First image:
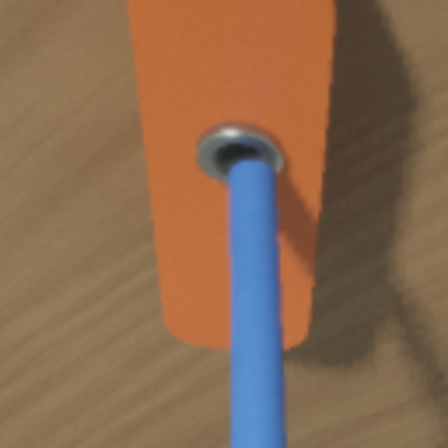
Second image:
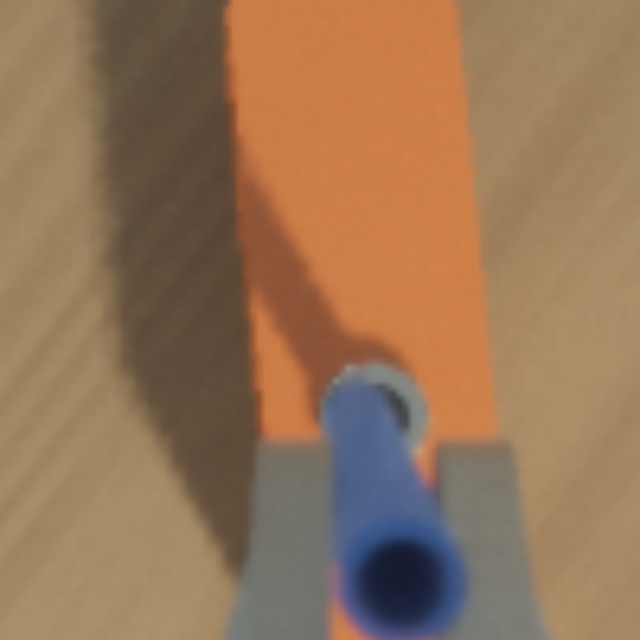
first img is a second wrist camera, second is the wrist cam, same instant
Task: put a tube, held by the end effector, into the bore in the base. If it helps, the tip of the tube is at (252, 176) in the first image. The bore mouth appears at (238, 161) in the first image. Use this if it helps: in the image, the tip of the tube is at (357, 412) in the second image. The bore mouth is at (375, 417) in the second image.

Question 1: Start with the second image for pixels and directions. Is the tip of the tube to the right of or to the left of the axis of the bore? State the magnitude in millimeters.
left, 2 mm

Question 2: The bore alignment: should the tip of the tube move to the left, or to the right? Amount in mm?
right, 2 mm

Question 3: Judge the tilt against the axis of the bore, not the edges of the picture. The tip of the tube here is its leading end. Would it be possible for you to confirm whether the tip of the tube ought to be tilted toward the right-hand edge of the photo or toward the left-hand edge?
It ought to be tilted toward the left-hand edge.

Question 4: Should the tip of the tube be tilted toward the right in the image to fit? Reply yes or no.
no

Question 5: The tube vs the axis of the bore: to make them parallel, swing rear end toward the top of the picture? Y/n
yes
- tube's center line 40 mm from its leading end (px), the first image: (257, 384)
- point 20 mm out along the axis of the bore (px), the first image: (231, 262)
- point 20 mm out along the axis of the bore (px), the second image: (391, 412)
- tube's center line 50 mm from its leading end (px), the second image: (367, 451)
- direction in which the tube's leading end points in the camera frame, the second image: [0.00, -0.12, 0.99]
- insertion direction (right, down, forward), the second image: [-0.06, -0.02, 1.00]
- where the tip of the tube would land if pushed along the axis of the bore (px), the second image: (355, 412)
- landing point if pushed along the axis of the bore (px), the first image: (252, 165)
